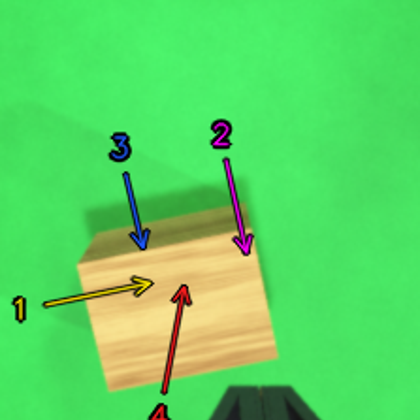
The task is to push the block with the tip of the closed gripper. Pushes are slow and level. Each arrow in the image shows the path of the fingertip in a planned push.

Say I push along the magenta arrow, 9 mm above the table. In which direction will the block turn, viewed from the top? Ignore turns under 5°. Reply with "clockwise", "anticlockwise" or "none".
clockwise
